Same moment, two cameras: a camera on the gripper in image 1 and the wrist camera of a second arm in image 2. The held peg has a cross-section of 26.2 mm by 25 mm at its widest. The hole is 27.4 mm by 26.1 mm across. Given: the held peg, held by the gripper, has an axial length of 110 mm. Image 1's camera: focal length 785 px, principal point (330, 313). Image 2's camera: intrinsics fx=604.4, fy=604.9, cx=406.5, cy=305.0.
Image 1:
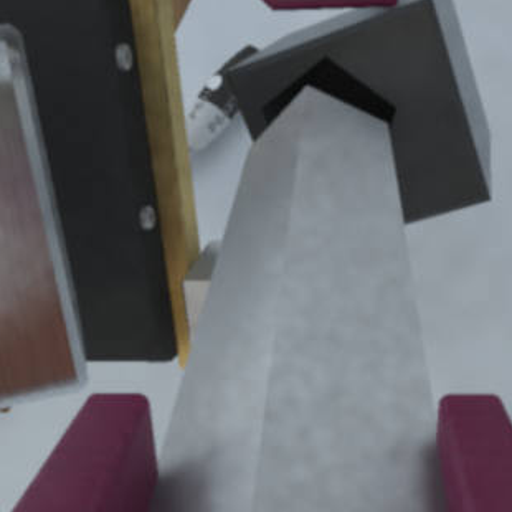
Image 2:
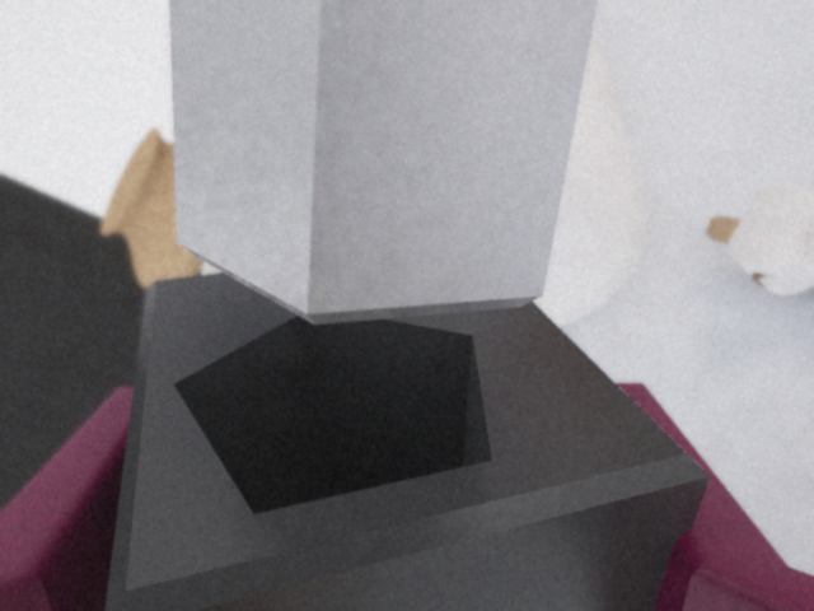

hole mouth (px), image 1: (328, 130)
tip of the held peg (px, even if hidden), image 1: (322, 155)
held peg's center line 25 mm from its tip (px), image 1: (318, 209)
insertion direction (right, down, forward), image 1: [0.18, -0.45, 0.88]
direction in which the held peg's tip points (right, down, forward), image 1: [0.01, -0.52, 0.85]
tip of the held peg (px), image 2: (365, 267)
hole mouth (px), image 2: (343, 386)
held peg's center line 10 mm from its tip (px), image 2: (376, 133)
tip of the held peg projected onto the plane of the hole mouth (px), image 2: (368, 383)
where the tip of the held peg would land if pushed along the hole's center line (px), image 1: (332, 140)
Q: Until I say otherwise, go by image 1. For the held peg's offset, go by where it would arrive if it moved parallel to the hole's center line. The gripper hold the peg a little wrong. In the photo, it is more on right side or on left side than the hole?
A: Right side
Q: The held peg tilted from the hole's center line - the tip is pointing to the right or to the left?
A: left
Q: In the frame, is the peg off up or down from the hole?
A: down
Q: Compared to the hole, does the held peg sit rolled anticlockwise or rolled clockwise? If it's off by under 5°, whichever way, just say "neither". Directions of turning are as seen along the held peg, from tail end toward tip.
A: anticlockwise
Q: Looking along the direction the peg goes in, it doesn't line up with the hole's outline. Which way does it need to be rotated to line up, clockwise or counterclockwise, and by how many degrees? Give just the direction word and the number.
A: clockwise 8
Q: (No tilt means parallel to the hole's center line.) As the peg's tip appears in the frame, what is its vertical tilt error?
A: Tip tilted up
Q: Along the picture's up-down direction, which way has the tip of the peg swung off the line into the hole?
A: Upward
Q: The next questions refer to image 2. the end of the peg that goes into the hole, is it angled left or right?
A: left
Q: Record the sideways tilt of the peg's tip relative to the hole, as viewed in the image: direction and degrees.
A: Left, 6°
